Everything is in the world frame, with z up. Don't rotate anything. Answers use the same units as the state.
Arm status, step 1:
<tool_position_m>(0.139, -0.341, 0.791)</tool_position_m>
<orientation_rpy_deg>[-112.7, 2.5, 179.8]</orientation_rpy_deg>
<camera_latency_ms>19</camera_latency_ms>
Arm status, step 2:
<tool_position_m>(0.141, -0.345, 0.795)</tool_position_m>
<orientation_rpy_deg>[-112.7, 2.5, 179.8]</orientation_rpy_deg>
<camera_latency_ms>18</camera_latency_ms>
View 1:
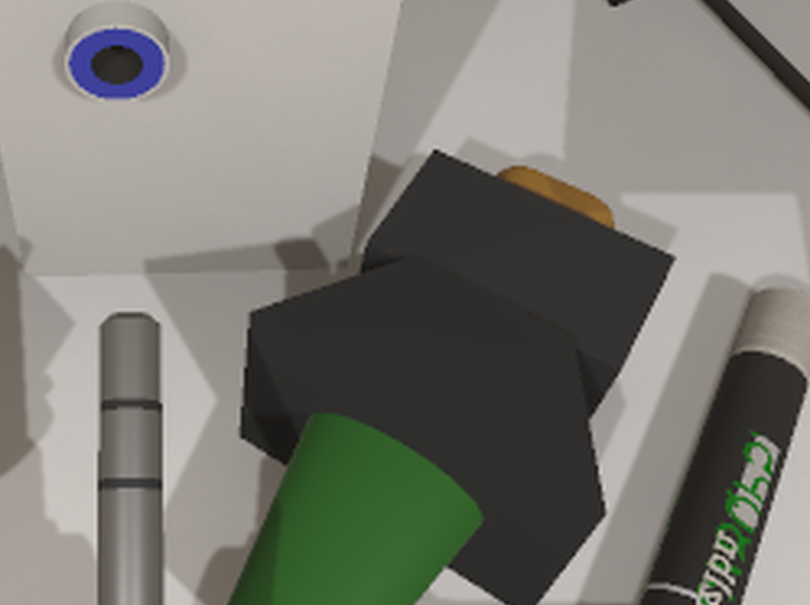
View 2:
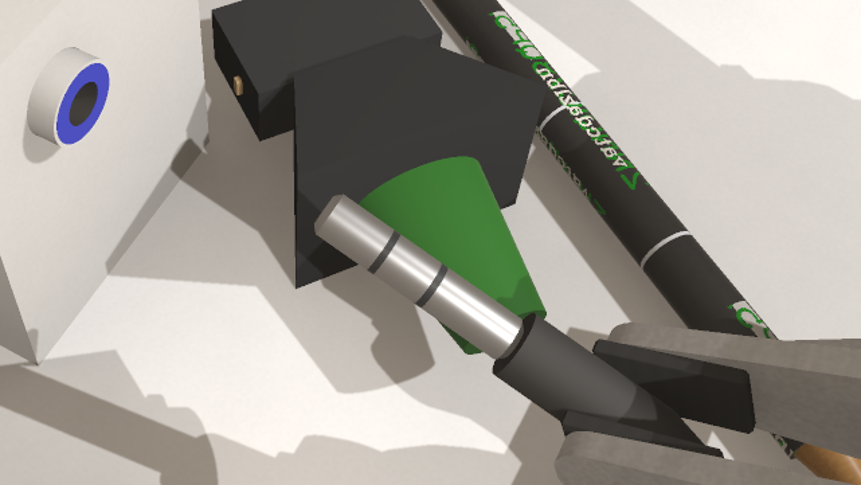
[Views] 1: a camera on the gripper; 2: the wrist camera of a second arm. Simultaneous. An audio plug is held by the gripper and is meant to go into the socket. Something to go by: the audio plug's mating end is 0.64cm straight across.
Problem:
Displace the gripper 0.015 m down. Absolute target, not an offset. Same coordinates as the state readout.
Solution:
(0.141, -0.345, 0.780)
